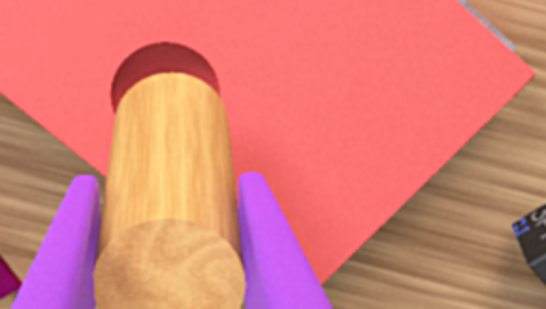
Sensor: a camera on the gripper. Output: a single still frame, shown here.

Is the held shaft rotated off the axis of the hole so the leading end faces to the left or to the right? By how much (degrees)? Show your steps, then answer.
Leading end at [171, 126]
50 mm back along its center line: [169, 248]
If it were straight, that would be at [173, 222]
The difference has a component of 3.9 px to the left
At about 5.93 px/mm, that's 3.9 / 5.93 = 0.7 mm
Its back end leans asin(0.7 / 50) = 1° that way, so its leading end points to the right
Final answer: right, 1 degree

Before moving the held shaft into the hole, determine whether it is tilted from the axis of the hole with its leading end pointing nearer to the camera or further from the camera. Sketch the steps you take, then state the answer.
If it were straight, the held shaft would be seen about 19° from end-on
It's seen about 24° from end-on
Its back end leans 24 - 19 = 5° further from the camera, so its leading end points nearer to the camera
Final answer: nearer

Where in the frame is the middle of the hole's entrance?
[165, 95]

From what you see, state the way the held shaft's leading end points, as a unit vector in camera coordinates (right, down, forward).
[0.03, -0.38, 0.92]

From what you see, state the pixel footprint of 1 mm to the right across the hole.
4.2

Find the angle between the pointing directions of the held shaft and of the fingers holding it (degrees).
7 degrees

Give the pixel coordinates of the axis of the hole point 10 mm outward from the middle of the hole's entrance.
[165, 108]

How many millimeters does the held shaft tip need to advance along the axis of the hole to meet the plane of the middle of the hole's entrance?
24.6 mm

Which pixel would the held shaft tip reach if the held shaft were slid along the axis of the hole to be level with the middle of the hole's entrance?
[170, 92]
